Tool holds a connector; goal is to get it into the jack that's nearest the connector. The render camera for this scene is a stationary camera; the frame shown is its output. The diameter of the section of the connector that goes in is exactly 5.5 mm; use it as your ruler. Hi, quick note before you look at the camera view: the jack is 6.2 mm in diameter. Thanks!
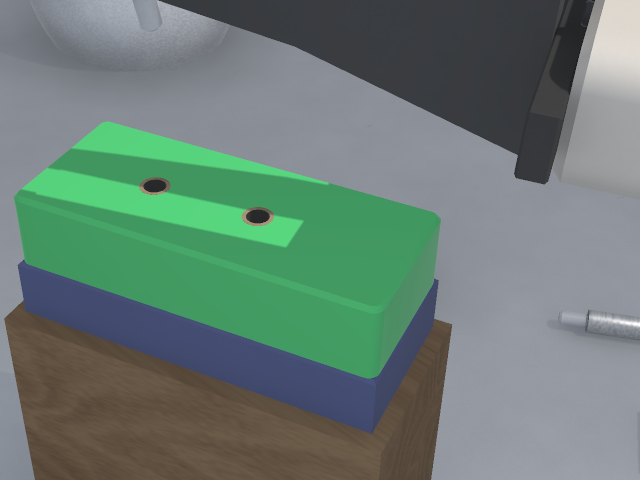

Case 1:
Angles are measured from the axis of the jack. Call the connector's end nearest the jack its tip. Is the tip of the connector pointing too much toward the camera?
No

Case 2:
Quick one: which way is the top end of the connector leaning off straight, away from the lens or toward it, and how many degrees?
Toward the lens, 7.7°

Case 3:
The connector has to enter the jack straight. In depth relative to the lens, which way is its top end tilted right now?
Toward the lens

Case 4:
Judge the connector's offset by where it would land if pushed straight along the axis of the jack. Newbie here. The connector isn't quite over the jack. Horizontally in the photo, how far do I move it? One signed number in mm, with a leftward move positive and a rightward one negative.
+2 mm

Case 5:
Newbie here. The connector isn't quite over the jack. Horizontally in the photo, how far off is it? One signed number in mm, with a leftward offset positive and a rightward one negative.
-2 mm

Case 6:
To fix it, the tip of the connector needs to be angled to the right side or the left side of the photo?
It needs to be angled to the left side.

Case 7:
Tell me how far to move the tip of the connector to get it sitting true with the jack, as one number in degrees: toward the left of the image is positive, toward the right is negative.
10.8°

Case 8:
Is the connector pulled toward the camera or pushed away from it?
pushed

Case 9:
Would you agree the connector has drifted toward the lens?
No

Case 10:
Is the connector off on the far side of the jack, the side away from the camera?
Yes
